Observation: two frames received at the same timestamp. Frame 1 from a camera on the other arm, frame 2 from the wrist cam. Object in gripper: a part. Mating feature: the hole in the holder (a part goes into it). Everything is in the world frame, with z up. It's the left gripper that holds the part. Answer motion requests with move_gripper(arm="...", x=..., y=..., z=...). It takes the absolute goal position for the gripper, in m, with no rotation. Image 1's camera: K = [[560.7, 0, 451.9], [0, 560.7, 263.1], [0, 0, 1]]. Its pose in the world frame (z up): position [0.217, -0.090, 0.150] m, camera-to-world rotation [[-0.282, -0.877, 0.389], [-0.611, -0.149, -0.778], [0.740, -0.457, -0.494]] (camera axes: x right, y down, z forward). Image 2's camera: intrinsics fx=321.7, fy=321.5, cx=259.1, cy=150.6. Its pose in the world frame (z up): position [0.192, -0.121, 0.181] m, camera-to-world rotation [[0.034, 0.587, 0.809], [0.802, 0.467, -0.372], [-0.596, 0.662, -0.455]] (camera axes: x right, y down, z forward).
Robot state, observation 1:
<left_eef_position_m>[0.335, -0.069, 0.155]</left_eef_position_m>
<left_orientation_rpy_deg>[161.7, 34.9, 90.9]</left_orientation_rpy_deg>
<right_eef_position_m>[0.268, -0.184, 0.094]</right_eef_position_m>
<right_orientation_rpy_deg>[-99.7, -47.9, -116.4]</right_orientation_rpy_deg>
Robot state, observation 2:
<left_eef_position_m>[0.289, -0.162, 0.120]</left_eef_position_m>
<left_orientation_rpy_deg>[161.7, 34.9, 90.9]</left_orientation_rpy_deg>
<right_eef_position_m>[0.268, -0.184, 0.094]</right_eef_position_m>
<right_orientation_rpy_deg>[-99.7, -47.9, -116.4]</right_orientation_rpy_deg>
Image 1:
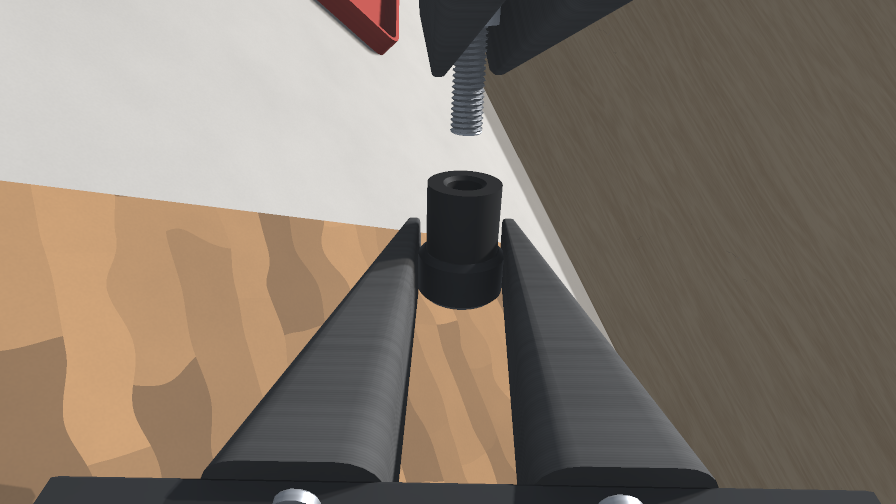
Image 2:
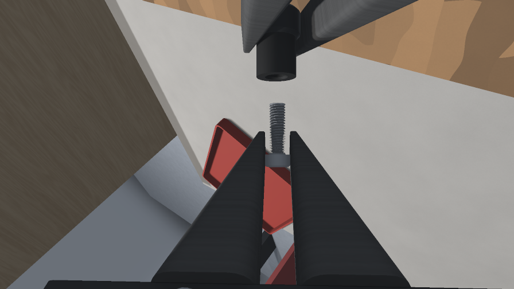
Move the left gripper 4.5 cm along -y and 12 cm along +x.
move_gripper(arm="left", x=0.409, y=-0.207, z=0.120)
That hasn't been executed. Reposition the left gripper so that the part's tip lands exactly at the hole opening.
move_gripper(arm="left", x=0.283, y=-0.167, z=0.114)
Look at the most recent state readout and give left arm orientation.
[161.7, 34.9, 90.9]
